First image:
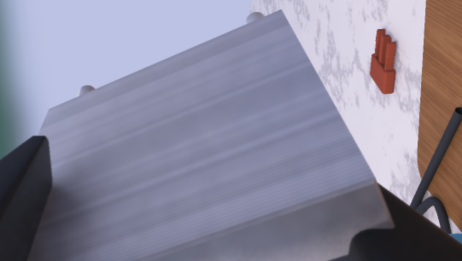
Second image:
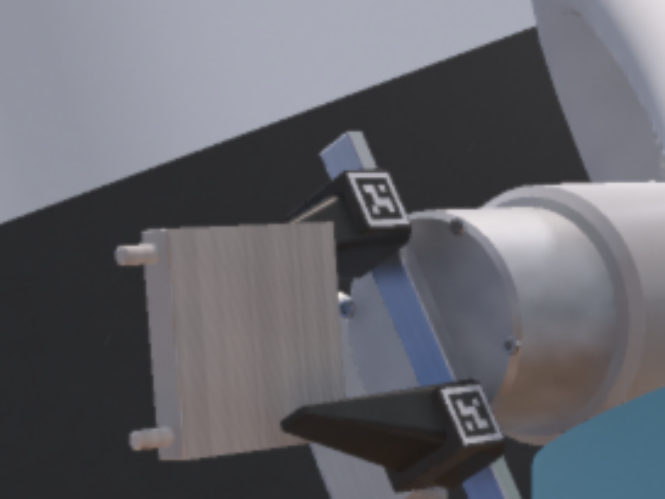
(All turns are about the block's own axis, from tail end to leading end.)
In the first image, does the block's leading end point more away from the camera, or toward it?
away
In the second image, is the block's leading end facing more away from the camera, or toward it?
toward
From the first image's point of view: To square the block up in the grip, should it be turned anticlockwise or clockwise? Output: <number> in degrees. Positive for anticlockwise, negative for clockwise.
-25
